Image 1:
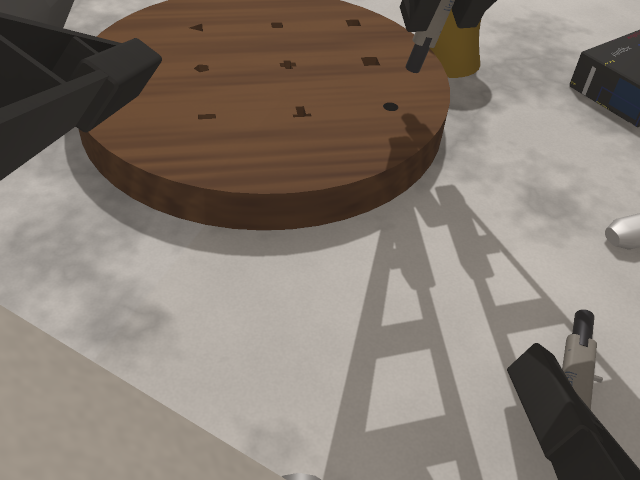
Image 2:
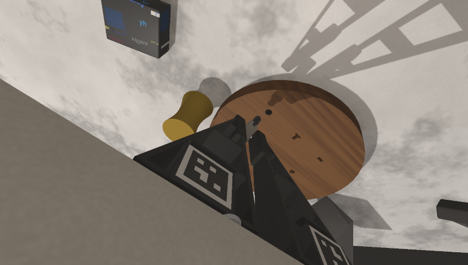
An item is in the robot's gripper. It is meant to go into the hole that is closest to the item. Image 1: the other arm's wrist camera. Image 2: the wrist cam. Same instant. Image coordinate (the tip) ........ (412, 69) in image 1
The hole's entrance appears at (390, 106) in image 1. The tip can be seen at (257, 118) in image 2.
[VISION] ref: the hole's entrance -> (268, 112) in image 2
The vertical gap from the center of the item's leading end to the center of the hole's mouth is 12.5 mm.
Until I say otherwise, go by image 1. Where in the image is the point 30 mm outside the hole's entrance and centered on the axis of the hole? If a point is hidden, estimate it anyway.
(404, 20)

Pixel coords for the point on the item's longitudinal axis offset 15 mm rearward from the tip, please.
(430, 25)

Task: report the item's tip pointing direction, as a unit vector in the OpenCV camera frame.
[-0.28, 0.71, 0.65]

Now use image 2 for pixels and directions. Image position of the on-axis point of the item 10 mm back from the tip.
(252, 125)

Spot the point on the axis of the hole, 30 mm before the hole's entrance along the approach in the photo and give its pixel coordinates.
(261, 139)

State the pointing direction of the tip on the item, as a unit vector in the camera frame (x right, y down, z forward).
[0.43, -0.50, 0.76]

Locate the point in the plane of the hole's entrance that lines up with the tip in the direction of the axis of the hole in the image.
(261, 108)

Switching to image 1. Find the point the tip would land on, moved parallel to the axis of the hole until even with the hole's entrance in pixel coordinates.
(406, 102)

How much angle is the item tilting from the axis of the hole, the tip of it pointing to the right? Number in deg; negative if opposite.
-12.4

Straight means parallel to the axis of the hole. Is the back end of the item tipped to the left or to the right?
right

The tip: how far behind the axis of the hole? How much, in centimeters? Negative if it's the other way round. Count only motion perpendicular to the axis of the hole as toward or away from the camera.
0.4

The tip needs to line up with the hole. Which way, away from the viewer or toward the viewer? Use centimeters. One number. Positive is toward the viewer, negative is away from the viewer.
0.4

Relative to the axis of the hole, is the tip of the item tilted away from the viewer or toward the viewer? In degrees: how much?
5.0° toward
